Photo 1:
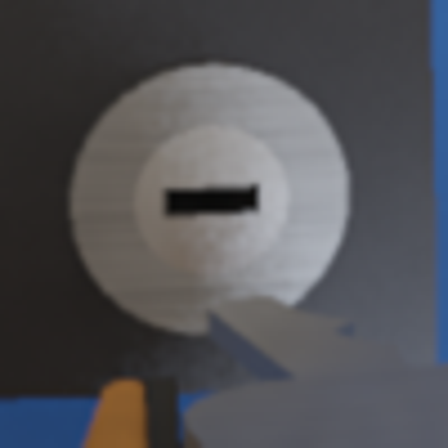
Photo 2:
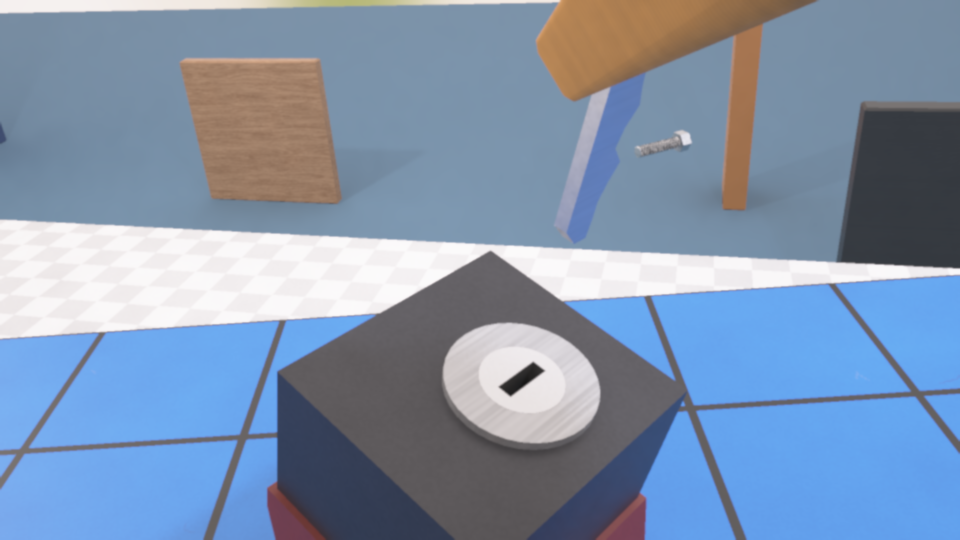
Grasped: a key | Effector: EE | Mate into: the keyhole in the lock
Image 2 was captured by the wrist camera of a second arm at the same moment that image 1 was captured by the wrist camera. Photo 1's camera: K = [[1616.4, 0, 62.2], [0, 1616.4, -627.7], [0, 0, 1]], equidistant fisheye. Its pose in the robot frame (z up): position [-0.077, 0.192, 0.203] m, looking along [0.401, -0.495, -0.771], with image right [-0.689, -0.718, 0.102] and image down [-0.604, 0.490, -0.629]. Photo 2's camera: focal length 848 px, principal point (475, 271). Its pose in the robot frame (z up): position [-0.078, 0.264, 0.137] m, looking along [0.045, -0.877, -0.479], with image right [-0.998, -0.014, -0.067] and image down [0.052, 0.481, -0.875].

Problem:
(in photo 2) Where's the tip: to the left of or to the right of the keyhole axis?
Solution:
right
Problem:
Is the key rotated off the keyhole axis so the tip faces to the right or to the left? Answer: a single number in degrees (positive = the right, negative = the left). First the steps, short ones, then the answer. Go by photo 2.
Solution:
Tip at (573, 236)
20 mm back along its center line: (616, 100)
If it were straight, that would be at (613, 101)
The difference has a component of 2.9 px to the right
At about 8.75 px/mm, that's 2.9 / 8.75 = 0.3 mm
Its rear end leans asin(0.3 / 20) = 1° that way, so its tip points to the left
Answer: -1
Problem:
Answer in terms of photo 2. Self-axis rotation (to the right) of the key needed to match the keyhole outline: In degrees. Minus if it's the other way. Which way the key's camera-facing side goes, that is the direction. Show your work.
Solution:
Across its tip, its midline runs from (568, 232) to (579, 240)
Matched to the keyhole, that would run from (567, 233) to (579, 240)
So it's rolled about 1° to the left
Answer: +1
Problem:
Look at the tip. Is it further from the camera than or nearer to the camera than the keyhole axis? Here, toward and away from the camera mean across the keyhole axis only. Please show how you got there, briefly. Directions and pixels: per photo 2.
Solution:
Photo 2: tip at (573, 236), keyhole at (522, 378)
Photo 1: tip at (254, 310), keyhole at (212, 201)
Let g be the gap along the axis, d the offset away from photo 2's camera, and s the offset to the right in photo 2
s ≈ 1.6 mm
In photo 2 it looks 19.5 mm out along the axis: 0.69 g + 0.72 d - 0.01 s = 19.5
In photo 1 it looks 5.2 mm across the axis (down is positive): -0.89 d + 0.46 s = 5.2
Solving: g = 33.5 mm, d = -5.0 mm
Answer: nearer
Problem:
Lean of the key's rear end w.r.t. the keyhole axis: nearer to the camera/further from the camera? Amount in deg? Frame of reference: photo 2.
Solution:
1° further
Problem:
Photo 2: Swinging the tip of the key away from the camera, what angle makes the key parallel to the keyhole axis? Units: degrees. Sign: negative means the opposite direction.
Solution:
+1
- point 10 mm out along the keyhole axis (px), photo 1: (235, 214)
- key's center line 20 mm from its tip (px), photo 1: (339, 369)
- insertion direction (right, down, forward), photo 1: [-0.11, 0.37, 0.92]
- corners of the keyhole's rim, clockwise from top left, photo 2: (497, 387), (533, 361), (545, 371), (510, 397)
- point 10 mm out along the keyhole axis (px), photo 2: (534, 334)
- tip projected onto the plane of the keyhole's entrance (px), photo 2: (525, 404)
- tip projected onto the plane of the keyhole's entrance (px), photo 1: (172, 243)
